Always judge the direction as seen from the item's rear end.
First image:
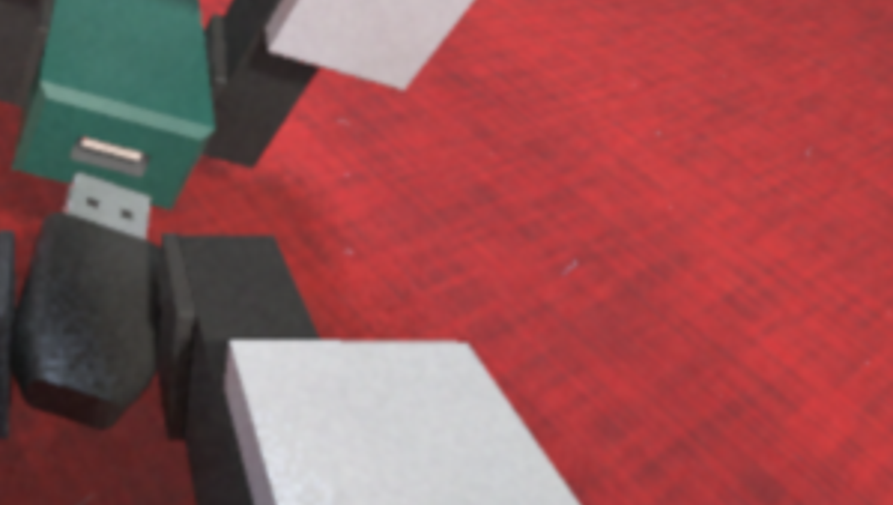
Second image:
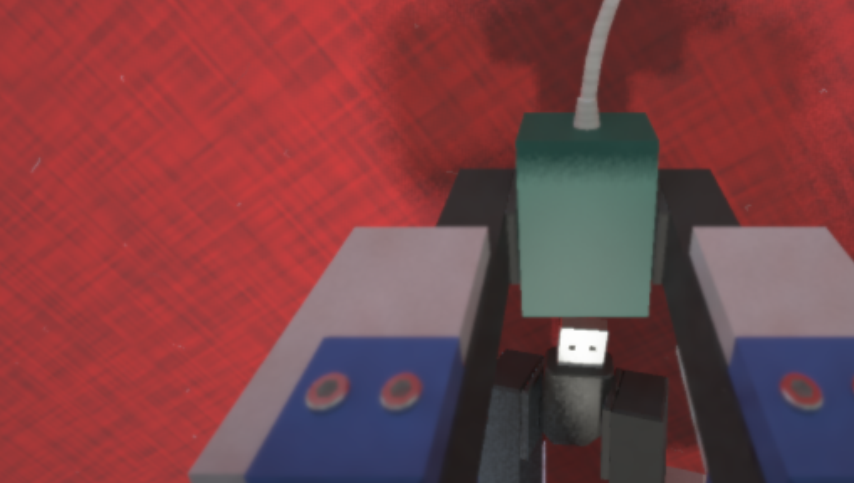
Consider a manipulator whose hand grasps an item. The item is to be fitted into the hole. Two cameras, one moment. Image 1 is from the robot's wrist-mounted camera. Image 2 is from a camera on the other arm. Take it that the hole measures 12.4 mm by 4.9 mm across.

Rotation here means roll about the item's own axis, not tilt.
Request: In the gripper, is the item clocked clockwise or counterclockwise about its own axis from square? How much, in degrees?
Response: clockwise, 16.7°
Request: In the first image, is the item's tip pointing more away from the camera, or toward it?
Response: away
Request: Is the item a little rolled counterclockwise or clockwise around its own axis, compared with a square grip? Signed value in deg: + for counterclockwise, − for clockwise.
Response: -16.7
